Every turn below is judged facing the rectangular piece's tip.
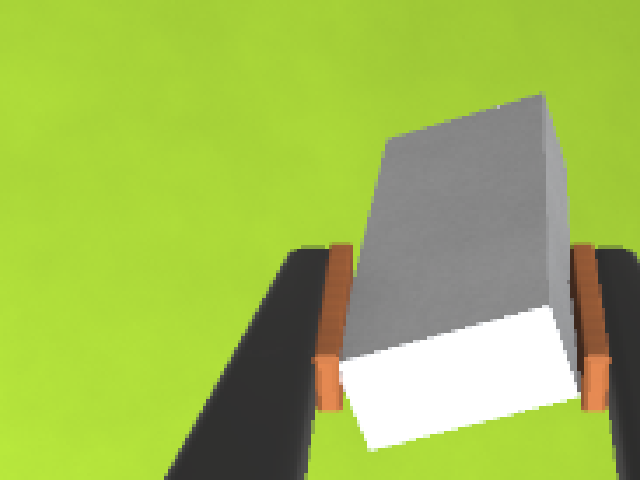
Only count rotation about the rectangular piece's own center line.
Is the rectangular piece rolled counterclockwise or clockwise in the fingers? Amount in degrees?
18° clockwise
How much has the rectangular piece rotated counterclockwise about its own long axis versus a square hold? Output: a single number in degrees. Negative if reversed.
-18
